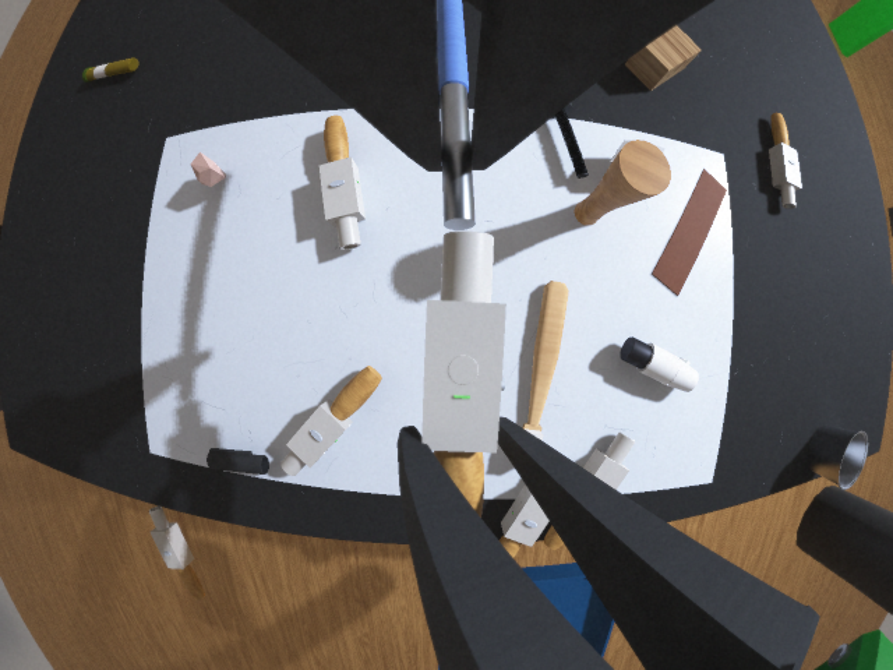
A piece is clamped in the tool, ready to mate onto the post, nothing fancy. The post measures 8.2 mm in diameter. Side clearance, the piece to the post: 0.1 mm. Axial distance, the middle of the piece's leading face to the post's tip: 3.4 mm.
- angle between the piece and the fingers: 66°
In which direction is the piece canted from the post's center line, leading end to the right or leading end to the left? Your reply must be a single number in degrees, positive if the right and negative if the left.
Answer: 5
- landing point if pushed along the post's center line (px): (468, 223)
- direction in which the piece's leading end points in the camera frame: [0.05, -1.00, -0.07]
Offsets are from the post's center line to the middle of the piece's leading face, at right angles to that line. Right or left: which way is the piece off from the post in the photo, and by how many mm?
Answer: Right, 2.2 mm
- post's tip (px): (459, 224)
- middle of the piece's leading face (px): (468, 235)
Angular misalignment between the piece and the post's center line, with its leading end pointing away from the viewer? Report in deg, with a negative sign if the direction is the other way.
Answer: -10
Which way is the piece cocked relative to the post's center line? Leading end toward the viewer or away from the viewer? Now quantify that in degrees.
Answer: toward, 10°
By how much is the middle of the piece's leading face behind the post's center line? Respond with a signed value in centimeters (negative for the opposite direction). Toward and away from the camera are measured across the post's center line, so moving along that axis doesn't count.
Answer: -0.03
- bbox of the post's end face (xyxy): [443, 218, 475, 230]
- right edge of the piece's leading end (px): (493, 237)
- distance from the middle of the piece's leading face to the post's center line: 0.22 cm
